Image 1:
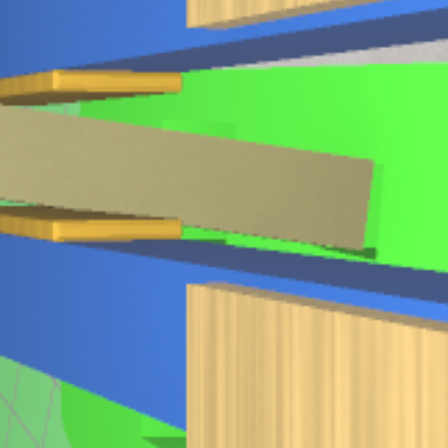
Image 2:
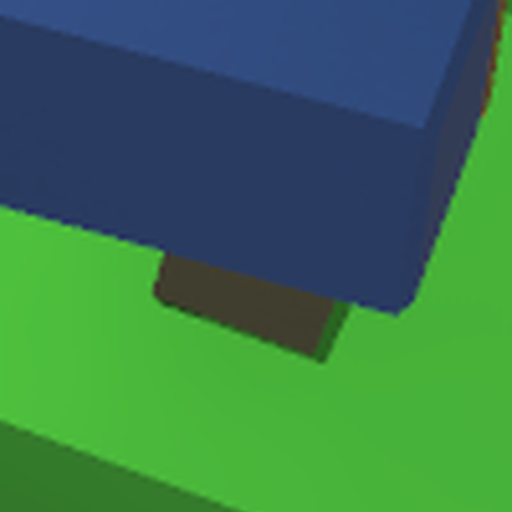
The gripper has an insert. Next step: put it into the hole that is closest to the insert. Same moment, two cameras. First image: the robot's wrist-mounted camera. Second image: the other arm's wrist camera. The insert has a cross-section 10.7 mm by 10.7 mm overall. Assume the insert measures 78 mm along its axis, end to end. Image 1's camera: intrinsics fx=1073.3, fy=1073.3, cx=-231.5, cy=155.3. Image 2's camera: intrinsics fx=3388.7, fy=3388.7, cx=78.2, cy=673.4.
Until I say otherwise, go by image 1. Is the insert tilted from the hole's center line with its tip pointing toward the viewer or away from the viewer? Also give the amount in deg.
7° toward
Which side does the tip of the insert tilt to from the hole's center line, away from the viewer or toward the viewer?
Toward
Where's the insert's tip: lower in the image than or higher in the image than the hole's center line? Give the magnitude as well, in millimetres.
0.4 mm higher
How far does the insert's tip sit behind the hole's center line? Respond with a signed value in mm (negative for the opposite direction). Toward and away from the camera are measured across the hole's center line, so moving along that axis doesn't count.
-0.8
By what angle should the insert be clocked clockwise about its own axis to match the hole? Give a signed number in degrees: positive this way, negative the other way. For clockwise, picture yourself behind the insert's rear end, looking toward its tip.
4
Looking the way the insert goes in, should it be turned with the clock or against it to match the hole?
With it
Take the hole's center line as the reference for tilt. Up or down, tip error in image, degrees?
Down 6°
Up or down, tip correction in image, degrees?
Up 6°
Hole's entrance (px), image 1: [345, 207]
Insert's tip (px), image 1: [341, 203]
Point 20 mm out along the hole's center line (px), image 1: [199, 202]
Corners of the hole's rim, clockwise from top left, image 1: [317, 158], [383, 164], [376, 260], [311, 246]
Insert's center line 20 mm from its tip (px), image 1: [184, 181]
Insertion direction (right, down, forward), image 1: [0.98, 0.04, 0.19]
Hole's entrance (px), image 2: [272, 264]
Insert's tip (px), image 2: [259, 253]
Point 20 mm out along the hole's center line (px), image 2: [302, 64]
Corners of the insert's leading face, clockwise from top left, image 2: [206, 153], [366, 213], [313, 355], [150, 294]
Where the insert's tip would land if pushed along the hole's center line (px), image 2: [257, 266]
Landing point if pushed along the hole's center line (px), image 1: [350, 204]
